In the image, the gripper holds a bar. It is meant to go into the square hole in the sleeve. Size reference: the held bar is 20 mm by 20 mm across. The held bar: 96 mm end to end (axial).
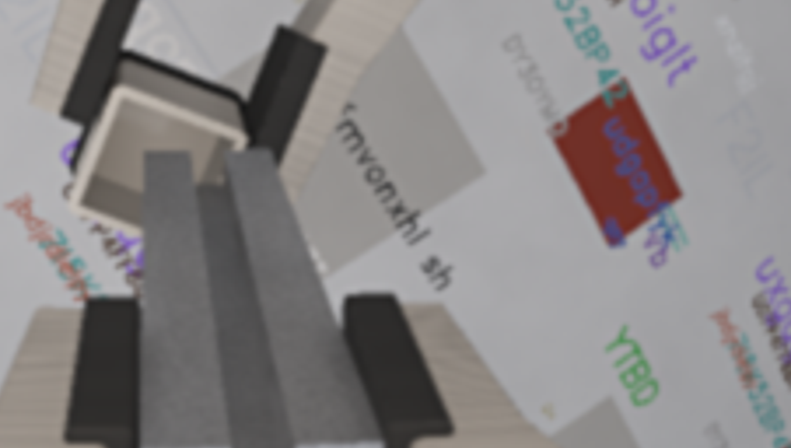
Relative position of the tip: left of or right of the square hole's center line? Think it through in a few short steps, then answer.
Tip at (206, 210), square hole at (156, 173)
Gap along the axis ≈ 9.6 mm
Pushed straight in, it lands at (204, 191)
Its miss has a component of 46.5 px right
Scale that way ≈ 6.0 px/mm
Offset = 46.5 / 6.0 = 7.8 mm
=> Right

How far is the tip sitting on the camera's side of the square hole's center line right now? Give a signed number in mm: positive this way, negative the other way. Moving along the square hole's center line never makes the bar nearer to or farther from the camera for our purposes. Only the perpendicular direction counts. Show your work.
Tip at (206, 210), square hole at (156, 173)
Gap along the axis ≈ 9.6 mm
Pushed straight in, it lands at (204, 191)
Its miss has a component of 21.3 px away from the camera
Scale that way ≈ 5.71 px/mm
Offset = 21.3 / 5.71 = 3.7 mm
=> -3.7

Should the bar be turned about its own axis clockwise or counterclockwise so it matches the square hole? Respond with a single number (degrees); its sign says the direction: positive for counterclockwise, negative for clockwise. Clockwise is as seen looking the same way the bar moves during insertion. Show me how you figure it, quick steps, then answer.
Across its tip, its midline runs from (143, 211) to (268, 209)
Matched to the square hole, that would run from (148, 188) to (263, 231)
So it's rolled about 22° counterclockwise
=> -22
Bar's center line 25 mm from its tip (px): (215, 264)
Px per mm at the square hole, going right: 6.0
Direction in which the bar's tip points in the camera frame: [-0.04, -0.19, 0.98]
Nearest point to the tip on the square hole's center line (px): (156, 191)
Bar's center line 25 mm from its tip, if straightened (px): (213, 268)
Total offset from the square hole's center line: 8.6 mm
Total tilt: 1°
